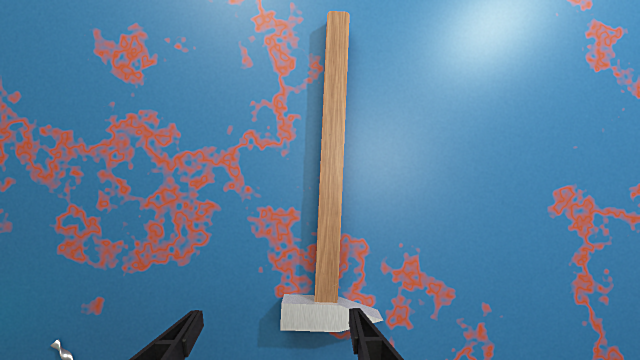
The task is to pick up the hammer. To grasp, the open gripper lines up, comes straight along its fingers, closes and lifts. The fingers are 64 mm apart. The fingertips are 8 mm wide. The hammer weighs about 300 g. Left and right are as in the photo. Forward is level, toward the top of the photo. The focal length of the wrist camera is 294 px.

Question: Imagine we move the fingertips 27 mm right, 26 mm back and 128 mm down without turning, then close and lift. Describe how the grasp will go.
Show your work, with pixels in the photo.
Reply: Open fingertips: [288, 285] and [361, 284]
Their height above the table: 9 mm
Way in: clear.
The fingers overlap it by 9 mm from their tips.
Width at the pads: 19 mm
Once gripped, the pads press on it head-on.
Weight: about 300 g
Center of mass: [323, 286]
The pads can hold that.
Answer: It's held firmly, and lifts cleanly.

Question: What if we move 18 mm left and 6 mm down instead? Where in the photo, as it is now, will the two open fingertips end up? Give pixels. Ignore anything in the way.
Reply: [169, 312] and [309, 311]

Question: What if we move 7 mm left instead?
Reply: [188, 318] and [334, 316]
